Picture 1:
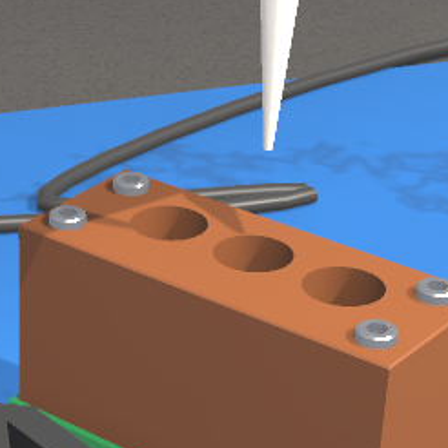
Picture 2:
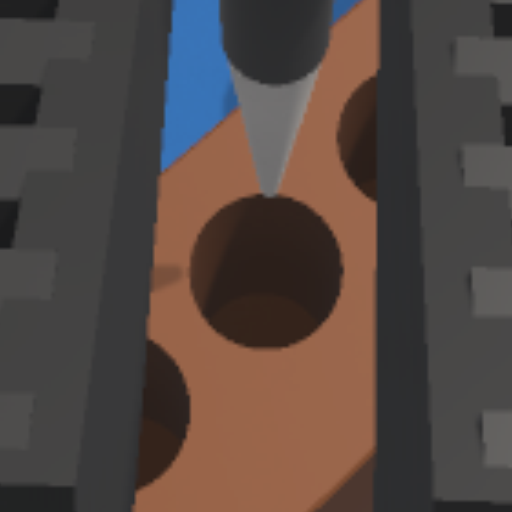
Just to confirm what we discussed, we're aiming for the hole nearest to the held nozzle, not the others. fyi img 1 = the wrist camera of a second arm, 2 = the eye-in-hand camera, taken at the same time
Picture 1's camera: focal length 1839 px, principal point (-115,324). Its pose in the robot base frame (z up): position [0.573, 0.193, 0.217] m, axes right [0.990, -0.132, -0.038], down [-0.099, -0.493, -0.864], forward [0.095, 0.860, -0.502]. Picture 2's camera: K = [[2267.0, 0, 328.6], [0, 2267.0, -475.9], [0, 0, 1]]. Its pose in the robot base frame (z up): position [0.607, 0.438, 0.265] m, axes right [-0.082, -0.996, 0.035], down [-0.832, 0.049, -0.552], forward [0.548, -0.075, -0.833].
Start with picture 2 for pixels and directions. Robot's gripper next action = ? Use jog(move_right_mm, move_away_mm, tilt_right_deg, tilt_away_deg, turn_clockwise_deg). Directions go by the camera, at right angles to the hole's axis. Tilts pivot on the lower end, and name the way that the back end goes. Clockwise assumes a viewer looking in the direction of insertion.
jog(0.0, -1.1, 0, 0, 0)
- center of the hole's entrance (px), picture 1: (253,253)
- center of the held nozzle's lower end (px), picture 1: (267,148)
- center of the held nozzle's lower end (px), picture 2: (269,188)
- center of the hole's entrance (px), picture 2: (266,270)
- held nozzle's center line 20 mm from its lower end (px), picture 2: (273,93)
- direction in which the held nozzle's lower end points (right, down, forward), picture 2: [-0.03, 0.56, 0.83]
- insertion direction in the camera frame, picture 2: [-0.04, 0.55, 0.83]
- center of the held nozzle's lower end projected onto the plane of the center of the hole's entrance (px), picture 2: (266,256)
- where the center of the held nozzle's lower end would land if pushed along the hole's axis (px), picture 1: (260,253)
